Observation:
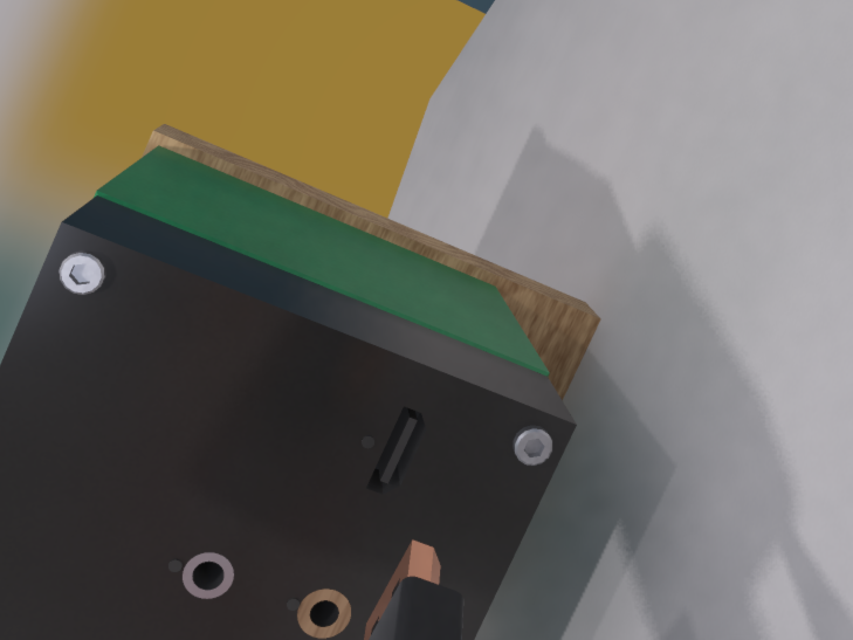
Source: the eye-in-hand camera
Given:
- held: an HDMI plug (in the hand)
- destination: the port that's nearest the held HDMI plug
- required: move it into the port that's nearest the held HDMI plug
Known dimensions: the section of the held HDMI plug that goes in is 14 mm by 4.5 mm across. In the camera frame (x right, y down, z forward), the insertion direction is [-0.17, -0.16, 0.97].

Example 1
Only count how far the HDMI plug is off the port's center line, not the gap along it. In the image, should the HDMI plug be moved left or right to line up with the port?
Right
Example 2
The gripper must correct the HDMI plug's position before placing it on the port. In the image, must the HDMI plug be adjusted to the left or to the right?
To the right
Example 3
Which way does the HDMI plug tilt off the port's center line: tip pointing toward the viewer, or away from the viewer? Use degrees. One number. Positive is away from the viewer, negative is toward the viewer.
-12
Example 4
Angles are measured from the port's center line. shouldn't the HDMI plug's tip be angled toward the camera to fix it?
no
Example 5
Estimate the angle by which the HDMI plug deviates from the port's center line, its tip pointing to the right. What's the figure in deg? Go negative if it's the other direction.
11
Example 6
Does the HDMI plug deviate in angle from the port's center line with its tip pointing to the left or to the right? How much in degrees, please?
11° right
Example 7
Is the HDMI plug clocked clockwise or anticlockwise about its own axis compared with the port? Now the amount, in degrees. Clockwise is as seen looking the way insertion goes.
1° anticlockwise
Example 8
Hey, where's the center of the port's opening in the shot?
[399, 452]
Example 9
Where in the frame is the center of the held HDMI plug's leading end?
[406, 587]
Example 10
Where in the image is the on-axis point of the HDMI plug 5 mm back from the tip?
[402, 619]
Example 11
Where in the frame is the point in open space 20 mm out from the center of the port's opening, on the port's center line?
[408, 512]
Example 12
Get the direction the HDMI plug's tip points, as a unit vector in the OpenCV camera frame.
[0.00, -0.38, 0.92]
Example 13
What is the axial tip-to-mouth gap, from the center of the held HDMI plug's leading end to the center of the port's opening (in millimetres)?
38.9
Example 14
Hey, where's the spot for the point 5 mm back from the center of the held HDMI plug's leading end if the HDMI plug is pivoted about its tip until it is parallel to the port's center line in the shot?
[409, 610]
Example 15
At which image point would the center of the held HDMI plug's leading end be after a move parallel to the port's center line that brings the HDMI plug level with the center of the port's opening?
[388, 453]
